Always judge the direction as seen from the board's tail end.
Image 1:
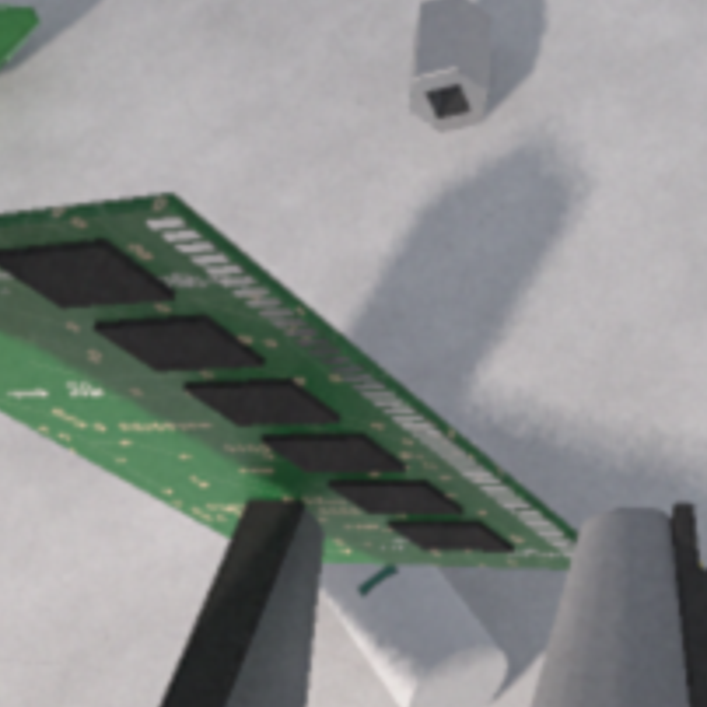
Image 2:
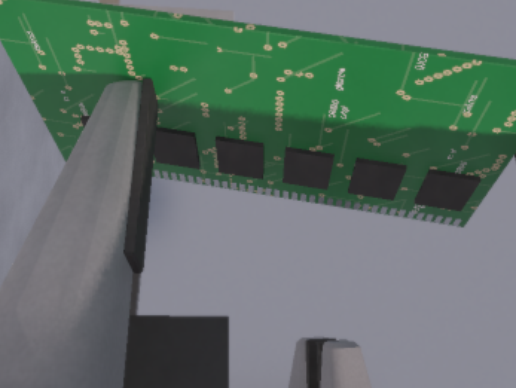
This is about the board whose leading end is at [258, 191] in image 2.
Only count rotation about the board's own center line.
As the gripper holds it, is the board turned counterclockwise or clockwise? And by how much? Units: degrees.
clockwise, 11 degrees
